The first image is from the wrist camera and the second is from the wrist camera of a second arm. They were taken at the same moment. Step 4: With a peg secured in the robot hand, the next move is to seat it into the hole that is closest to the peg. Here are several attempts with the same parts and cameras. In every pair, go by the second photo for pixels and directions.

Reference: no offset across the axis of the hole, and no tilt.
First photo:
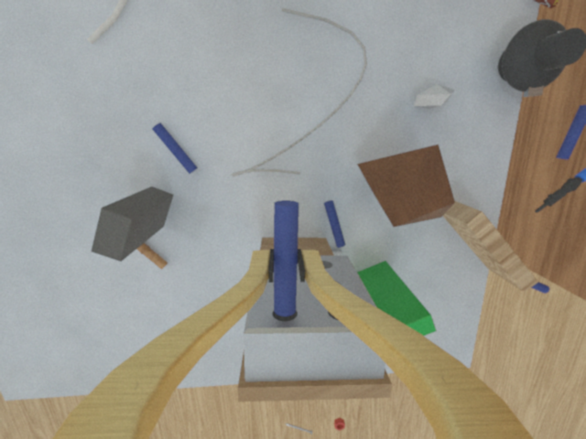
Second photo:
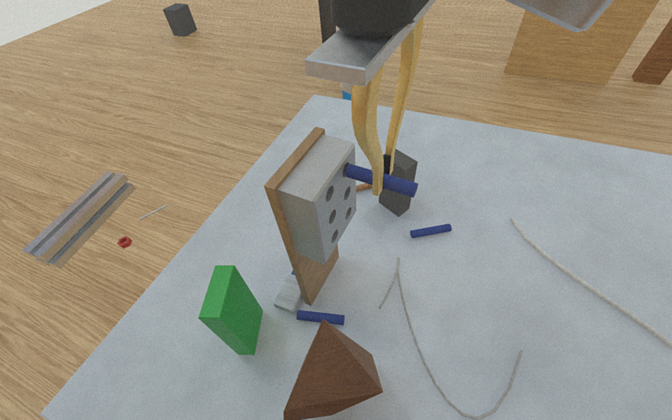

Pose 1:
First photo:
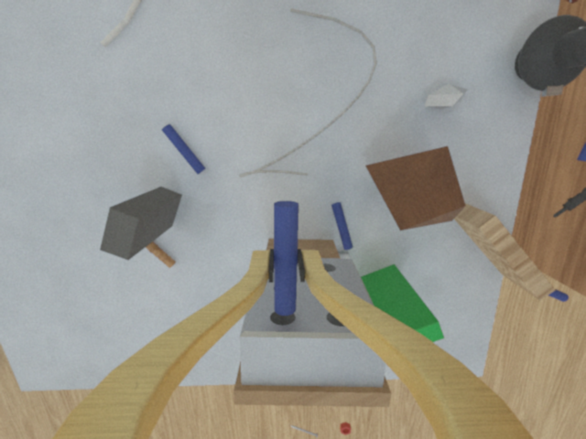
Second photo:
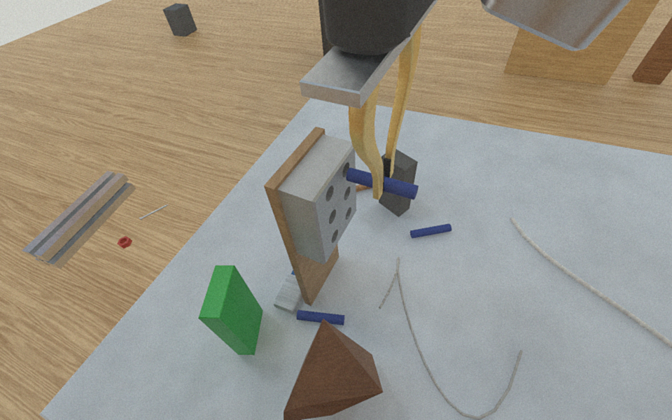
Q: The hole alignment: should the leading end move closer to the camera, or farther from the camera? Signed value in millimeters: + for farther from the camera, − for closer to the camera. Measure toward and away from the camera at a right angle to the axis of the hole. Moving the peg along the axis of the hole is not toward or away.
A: -1
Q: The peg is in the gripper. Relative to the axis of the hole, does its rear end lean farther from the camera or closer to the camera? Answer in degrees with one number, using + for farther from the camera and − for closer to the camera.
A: -1

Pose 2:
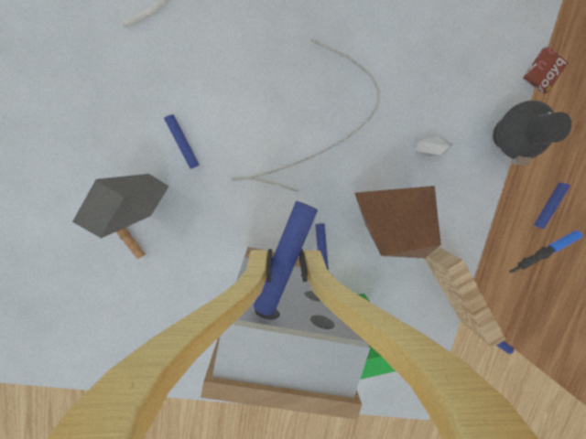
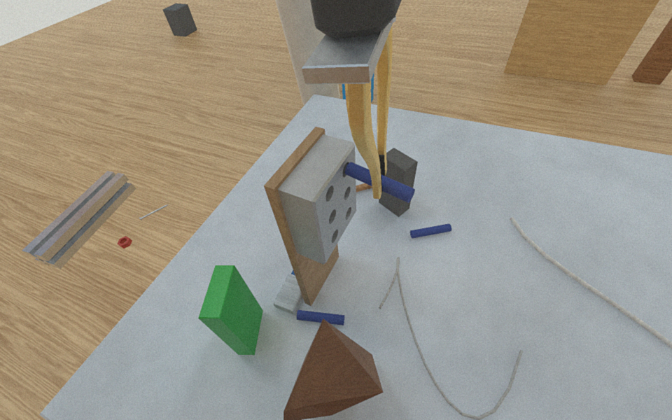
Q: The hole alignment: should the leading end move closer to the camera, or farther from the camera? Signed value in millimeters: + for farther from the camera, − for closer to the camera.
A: -1
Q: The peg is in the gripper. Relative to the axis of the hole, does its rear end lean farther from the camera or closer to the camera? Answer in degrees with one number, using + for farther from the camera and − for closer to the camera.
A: -6
